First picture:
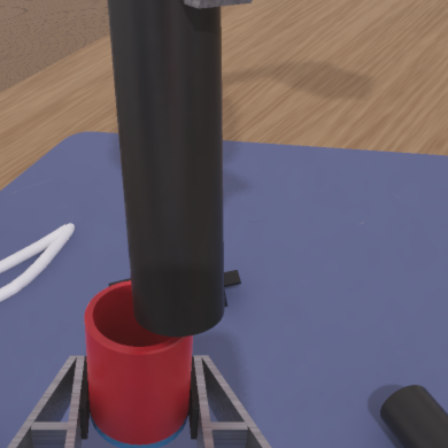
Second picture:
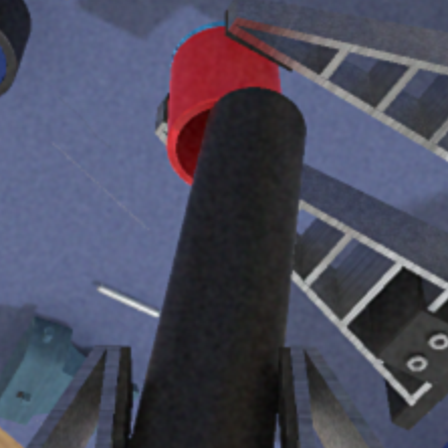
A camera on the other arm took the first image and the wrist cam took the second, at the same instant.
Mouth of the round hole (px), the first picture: [139, 313]
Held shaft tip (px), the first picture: [178, 309]
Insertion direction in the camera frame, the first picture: [0.00, 0.85, 0.52]
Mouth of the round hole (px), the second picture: [226, 148]
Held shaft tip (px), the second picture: [256, 129]
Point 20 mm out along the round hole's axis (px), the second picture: [228, 217]
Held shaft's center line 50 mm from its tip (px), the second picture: [222, 328]
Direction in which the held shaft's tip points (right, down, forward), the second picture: [0.14, -0.54, 0.83]
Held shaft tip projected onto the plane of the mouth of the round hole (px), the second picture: [255, 122]
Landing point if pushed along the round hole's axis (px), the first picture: [178, 317]
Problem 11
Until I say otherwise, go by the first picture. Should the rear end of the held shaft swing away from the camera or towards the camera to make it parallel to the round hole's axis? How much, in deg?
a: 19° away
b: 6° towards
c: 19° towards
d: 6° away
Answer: b
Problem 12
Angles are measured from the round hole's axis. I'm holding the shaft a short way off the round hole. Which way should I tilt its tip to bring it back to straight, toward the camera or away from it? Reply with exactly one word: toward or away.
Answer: away
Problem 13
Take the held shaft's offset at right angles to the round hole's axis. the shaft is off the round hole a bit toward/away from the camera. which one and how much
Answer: toward, 1.0 mm
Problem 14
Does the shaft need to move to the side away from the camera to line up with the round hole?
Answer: Yes
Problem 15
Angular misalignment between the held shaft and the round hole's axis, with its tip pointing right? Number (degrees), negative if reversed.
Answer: 4
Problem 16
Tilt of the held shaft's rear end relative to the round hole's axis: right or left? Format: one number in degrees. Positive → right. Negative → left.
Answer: -4
